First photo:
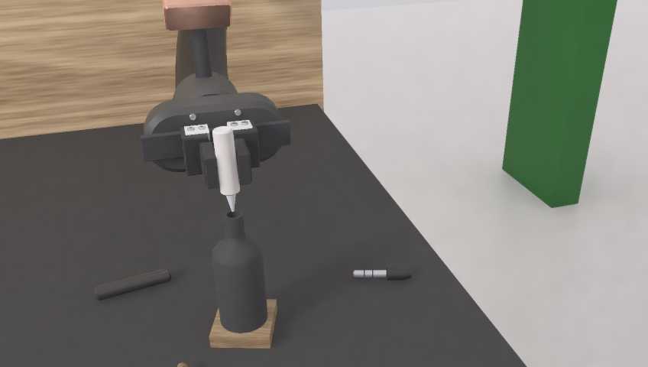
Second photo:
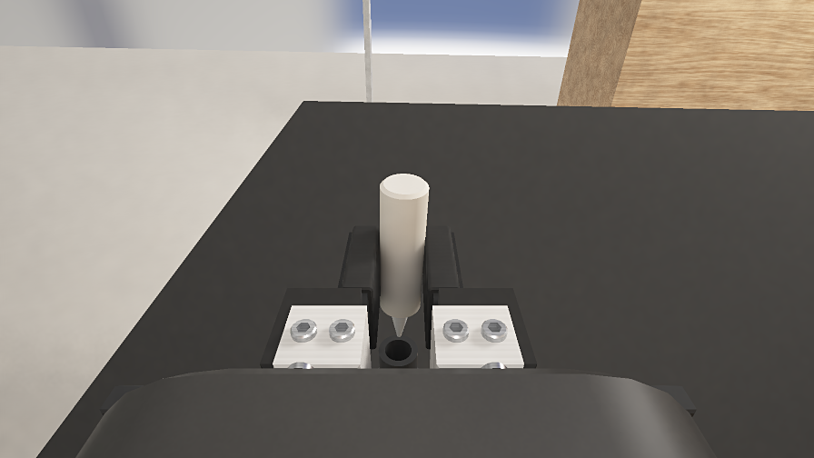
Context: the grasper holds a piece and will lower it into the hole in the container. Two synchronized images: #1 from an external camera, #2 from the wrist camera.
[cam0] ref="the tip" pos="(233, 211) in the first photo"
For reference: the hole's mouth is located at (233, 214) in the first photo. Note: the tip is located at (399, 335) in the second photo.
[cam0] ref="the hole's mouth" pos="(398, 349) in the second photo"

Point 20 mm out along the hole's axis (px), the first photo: (230, 189)
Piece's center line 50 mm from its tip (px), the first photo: (224, 146)
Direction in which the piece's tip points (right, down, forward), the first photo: [0.05, 0.90, 0.43]
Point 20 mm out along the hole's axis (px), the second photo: (398, 309)
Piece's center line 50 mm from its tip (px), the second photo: (403, 221)
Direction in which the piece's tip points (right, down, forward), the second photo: [-0.04, 0.81, 0.58]
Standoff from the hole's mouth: 4.2 mm
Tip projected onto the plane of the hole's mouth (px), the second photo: (399, 343)
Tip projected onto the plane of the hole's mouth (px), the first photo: (233, 216)

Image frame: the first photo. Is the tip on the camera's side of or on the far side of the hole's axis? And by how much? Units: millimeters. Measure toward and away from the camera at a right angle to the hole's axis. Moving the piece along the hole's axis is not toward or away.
Camera's side, 3.2 mm

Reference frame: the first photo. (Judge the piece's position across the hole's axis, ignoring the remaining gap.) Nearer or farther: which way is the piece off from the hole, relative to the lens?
Nearer

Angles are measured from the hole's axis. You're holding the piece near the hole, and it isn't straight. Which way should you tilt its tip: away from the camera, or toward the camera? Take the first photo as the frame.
away

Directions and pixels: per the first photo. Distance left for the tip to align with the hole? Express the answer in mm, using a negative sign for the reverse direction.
+0.1

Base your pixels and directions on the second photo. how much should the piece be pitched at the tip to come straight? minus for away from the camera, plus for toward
+2°
